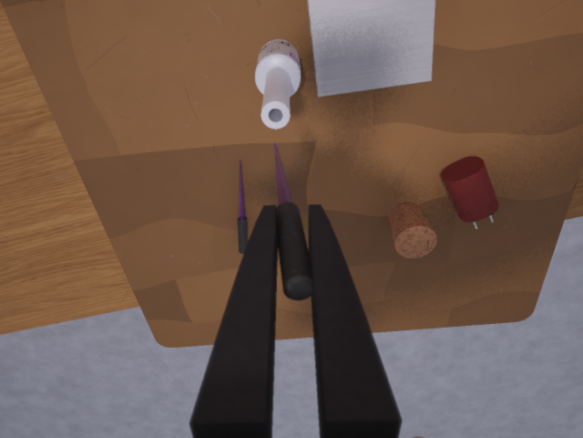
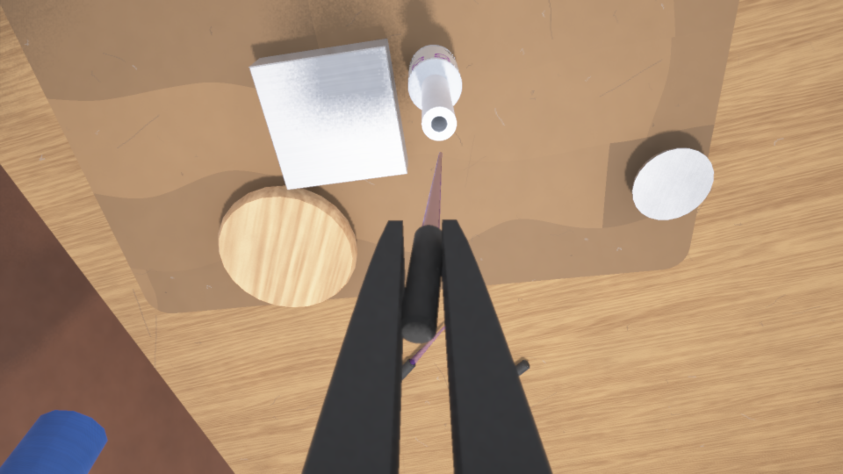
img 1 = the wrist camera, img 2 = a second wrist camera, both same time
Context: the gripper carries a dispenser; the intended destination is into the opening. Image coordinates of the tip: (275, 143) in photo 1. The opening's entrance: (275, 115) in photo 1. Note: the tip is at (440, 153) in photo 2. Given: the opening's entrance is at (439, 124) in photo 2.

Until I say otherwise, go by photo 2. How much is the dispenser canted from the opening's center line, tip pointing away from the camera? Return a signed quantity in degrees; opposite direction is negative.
-1.7
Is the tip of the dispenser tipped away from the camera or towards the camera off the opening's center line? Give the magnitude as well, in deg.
towards, 1.7 degrees
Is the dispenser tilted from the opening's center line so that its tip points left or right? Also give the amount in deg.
right, 5.5 degrees
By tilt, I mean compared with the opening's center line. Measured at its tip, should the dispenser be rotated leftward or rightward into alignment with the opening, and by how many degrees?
Leftward, 5.5°
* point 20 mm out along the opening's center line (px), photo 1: (274, 133)
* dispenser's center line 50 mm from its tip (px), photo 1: (285, 207)
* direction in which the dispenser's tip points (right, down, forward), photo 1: [-0.10, -0.55, 0.83]
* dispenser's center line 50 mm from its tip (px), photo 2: (430, 230)
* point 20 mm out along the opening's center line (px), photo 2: (441, 141)
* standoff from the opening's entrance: 30.9 mm
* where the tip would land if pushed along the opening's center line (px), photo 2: (437, 124)
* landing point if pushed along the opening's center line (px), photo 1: (276, 115)
